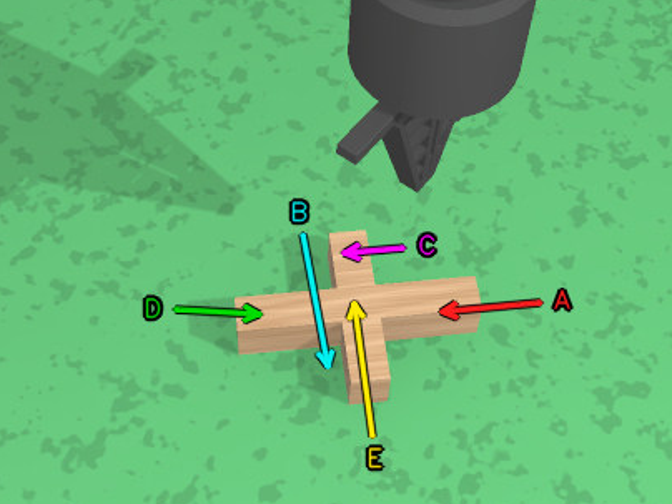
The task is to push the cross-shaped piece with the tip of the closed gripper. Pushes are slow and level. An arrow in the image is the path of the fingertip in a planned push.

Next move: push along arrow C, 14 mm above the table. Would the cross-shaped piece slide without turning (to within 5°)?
No.
